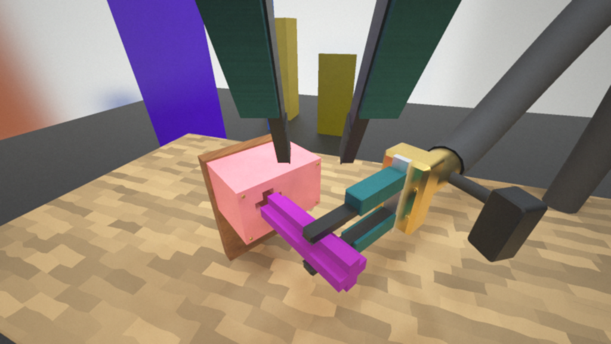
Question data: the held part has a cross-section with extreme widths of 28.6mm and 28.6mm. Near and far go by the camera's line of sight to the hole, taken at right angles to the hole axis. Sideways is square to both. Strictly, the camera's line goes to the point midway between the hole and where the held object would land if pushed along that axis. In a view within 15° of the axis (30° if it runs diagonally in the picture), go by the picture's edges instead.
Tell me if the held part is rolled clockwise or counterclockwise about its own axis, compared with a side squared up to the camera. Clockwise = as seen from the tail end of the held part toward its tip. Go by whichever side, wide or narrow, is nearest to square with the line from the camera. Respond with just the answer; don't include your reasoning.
clockwise
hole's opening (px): [269, 202]
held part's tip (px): [273, 205]
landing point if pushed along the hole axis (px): [269, 202]
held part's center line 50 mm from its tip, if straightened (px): [306, 235]
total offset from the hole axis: 0.3 mm
